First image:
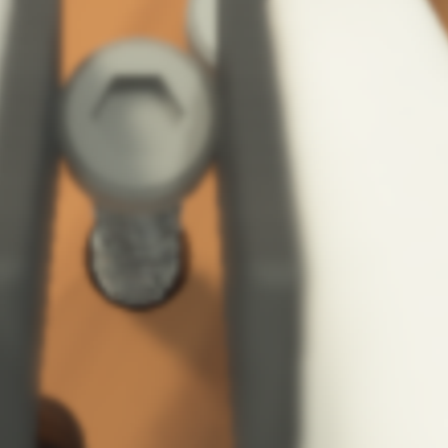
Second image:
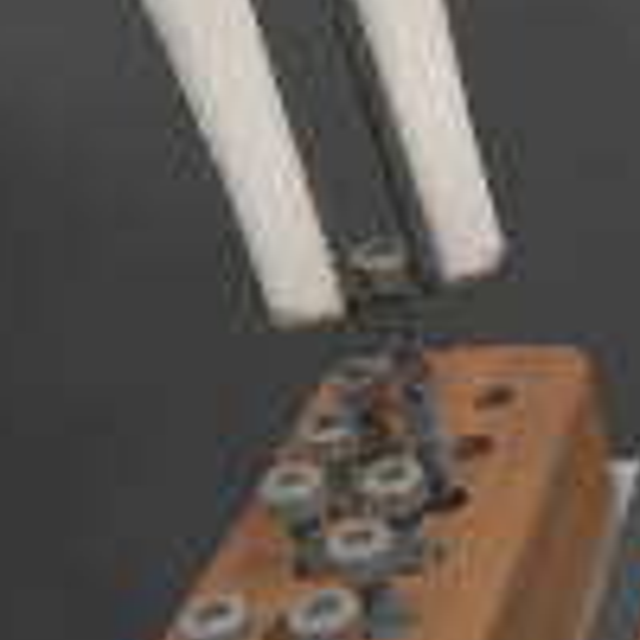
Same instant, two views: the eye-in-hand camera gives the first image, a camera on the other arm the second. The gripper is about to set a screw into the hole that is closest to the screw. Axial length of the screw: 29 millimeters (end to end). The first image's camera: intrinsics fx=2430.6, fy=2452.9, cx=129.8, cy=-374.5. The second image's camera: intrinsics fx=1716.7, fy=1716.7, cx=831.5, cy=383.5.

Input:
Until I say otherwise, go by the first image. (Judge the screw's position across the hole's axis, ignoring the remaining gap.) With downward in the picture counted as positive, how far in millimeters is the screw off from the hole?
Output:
+0.7 mm
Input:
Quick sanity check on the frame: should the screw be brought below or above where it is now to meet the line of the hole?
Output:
Above
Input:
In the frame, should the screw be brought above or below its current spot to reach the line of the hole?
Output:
Above
